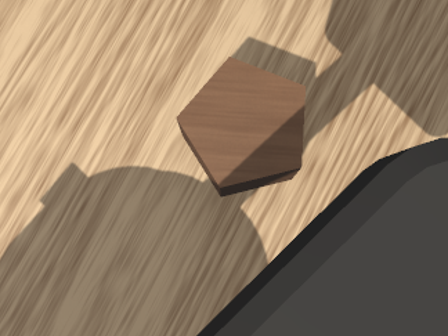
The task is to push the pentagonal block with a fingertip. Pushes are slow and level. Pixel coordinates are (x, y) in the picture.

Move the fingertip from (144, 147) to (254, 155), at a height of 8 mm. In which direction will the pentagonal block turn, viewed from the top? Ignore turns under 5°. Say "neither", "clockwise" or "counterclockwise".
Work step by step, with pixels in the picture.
In the picture, it goes mostly right.
The center of mass is at (245, 132). Projected to the push's height, it's at (244, 136).
The push's line passes below the center of mass.
Pushing right, below the center of mass, turns it counterclockwise.
Answer: counterclockwise
